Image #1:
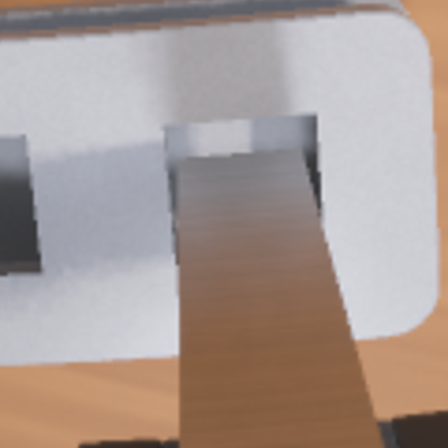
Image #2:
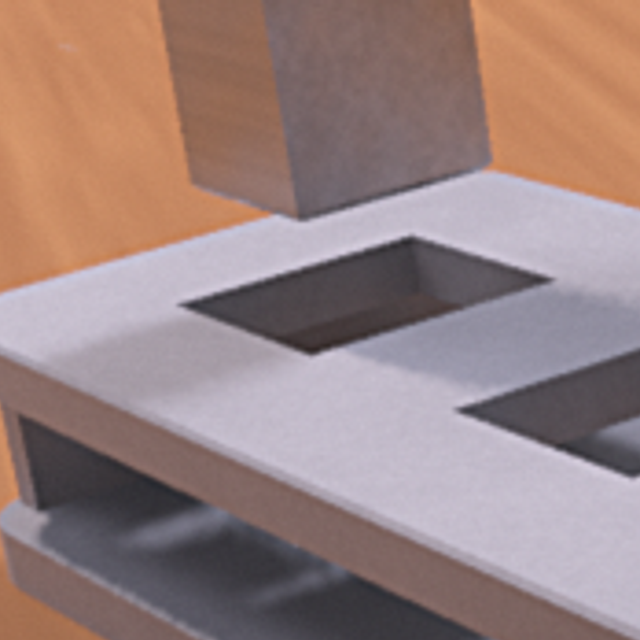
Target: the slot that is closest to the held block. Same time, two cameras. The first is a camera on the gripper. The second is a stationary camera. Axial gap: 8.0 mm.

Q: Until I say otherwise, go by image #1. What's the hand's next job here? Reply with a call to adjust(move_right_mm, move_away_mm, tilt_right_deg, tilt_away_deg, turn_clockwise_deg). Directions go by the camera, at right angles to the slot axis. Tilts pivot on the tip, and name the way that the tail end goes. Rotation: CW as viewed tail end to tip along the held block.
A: adjust(0.5, 0.7, 0, 0, 0)
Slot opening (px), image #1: (245, 190)
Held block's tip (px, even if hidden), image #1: (243, 208)
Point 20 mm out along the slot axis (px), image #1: (253, 250)
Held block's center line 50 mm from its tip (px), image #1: (269, 404)
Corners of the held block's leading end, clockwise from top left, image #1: (182, 160), (296, 151), (303, 254), (191, 264)
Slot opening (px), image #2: (364, 292)
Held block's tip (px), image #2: (341, 181)
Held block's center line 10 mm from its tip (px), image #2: (317, 31)
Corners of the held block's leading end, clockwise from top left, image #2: (202, 191), (377, 142), (482, 170), (302, 222)
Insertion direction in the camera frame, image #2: [0.12, 0.88, 0.45]
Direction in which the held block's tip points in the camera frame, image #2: [0.12, 0.88, 0.45]
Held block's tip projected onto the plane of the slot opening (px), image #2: (359, 296)
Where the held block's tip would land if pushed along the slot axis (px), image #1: (240, 186)
